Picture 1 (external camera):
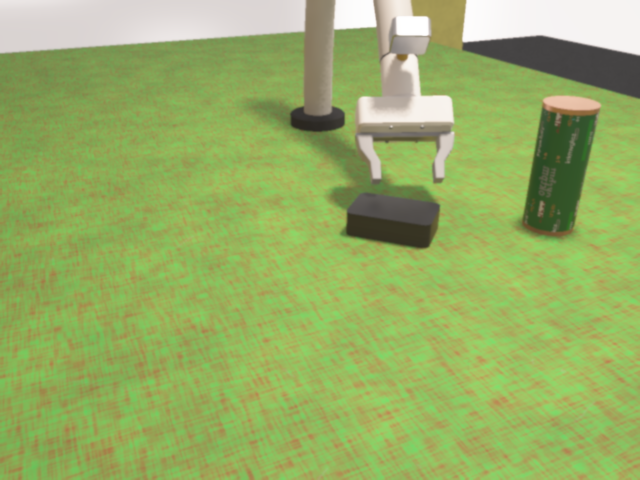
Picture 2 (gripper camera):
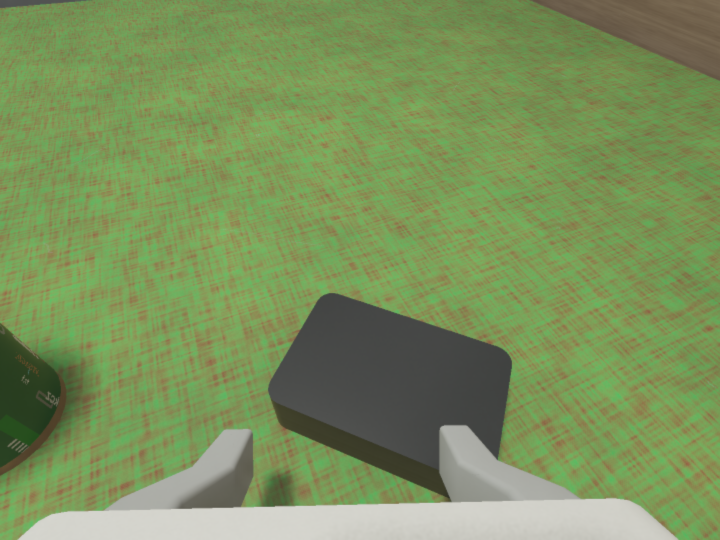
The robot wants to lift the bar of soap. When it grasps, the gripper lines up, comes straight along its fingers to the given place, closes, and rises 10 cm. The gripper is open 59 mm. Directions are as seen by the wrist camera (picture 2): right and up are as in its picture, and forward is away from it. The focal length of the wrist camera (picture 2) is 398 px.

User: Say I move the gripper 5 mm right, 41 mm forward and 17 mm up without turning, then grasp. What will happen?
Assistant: A finger hits the bar of soap on the way in.
